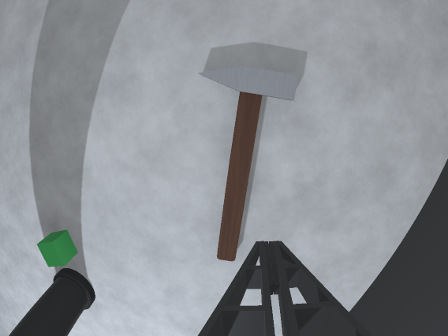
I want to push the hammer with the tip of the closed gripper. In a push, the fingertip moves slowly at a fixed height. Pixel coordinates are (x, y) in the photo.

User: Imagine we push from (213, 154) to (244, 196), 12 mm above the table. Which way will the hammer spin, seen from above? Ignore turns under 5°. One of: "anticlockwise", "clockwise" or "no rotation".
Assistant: anticlockwise
